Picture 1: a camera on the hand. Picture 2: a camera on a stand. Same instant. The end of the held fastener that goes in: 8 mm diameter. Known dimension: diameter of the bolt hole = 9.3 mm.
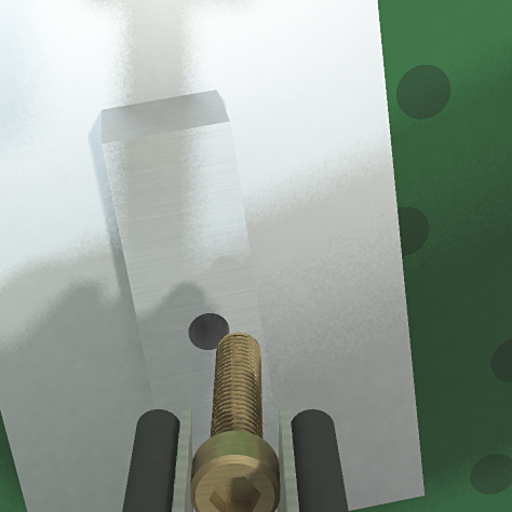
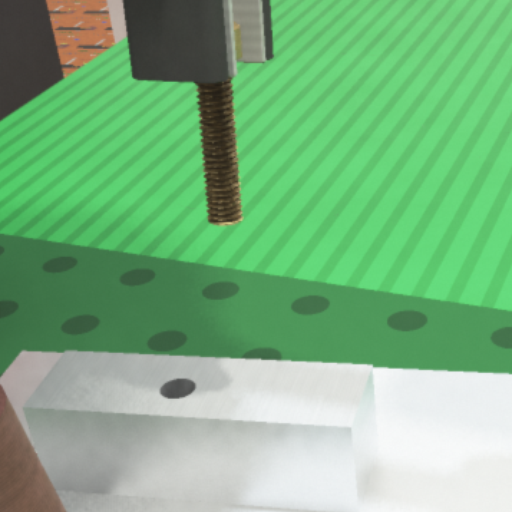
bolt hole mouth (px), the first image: [208, 331]
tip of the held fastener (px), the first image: [238, 351]
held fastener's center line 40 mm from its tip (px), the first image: [235, 494]
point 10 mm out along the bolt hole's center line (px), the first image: [213, 353]
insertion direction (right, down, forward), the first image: [-0.12, -0.34, 0.93]
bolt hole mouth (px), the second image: [177, 388]
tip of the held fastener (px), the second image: [225, 220]
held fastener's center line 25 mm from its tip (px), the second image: [215, 103]
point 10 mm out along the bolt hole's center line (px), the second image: [171, 355]
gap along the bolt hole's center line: 48.4 mm
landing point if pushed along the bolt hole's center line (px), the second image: [253, 401]
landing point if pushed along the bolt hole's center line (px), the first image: [210, 243]

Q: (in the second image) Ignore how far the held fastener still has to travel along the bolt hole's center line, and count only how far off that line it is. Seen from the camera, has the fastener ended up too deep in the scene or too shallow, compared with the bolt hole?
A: Too shallow

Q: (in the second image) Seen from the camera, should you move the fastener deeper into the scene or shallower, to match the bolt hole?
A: Deeper

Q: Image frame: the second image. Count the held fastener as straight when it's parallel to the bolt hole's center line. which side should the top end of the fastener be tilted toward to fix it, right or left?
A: left

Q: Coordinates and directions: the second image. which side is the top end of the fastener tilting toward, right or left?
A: right

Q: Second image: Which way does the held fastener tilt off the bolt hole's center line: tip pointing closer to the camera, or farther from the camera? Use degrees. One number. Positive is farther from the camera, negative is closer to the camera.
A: -7

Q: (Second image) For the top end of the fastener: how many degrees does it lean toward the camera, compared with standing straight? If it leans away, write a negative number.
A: -7°

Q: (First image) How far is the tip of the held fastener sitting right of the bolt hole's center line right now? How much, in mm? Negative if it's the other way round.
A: 4.8

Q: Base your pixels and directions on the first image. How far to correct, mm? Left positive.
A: 4.8 mm
